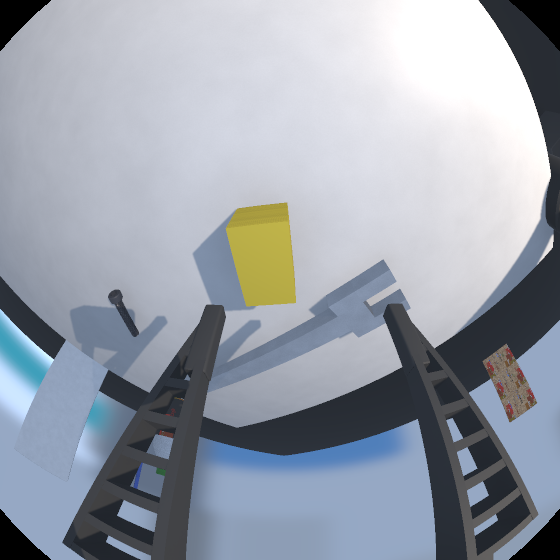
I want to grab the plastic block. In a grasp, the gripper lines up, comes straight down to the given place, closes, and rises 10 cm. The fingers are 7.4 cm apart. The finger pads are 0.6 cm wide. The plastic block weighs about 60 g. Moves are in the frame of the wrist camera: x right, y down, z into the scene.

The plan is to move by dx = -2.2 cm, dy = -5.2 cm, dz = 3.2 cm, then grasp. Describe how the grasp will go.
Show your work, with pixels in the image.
Open fingertips: (203, 218) and (324, 216)
Their height above the table: 1.8 cm
Way in: clear.
The fingers overlap it by 1.6 cm from their tips.
Width at the pads: 3.3 cm
Once gripped, the pads press on it head-on.
Weight: about 60 g
Center of mass: (266, 254), 2.8 cm horizontally from the middle of where it's gripped
The pads can hold that.
Answer: It's held firmly, and lifts cleanly.
